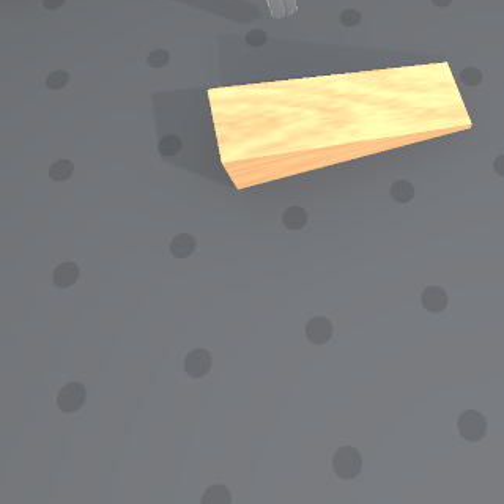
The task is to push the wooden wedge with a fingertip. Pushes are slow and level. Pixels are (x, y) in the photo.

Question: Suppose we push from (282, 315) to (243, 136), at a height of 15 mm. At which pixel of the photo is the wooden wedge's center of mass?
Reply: (315, 122)

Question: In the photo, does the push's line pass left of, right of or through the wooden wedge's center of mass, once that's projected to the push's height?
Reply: Left of it

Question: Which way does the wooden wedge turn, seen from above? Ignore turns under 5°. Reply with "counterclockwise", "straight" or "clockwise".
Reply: clockwise
